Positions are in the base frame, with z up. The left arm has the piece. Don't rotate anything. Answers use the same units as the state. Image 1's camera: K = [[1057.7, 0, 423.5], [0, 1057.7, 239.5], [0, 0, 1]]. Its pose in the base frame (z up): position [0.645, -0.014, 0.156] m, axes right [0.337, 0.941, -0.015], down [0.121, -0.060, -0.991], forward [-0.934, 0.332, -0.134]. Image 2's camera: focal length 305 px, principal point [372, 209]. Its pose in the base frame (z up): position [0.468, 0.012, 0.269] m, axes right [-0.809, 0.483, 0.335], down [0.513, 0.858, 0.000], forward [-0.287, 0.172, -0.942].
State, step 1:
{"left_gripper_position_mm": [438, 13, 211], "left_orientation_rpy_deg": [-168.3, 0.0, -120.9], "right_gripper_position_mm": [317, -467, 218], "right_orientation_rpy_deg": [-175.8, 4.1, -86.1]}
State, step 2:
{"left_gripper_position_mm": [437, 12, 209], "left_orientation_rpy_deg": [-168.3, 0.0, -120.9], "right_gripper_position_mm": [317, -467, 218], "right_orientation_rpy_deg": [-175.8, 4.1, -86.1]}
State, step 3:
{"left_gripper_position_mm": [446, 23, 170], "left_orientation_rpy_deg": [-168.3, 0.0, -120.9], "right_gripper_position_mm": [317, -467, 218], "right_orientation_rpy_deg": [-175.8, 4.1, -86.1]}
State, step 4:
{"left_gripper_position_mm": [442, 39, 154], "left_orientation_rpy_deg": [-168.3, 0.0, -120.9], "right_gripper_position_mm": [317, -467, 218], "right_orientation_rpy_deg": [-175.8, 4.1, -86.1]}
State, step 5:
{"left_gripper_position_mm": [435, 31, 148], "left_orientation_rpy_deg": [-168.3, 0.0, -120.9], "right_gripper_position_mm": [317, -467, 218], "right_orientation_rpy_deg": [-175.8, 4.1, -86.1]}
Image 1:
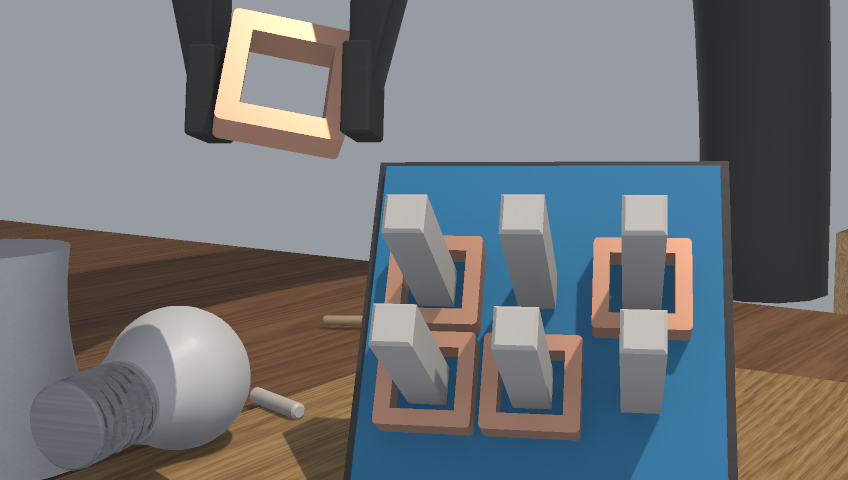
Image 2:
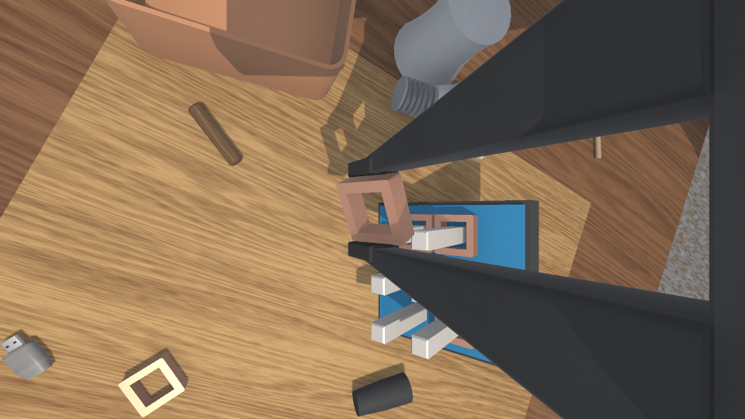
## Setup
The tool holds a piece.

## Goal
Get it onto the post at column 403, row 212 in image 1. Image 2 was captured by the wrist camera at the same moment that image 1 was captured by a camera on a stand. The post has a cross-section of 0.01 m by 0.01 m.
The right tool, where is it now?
[317, -467, 218]
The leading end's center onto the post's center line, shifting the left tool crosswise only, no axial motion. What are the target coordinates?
[447, 44, 142]
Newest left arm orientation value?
[-168.3, 0.0, -120.9]
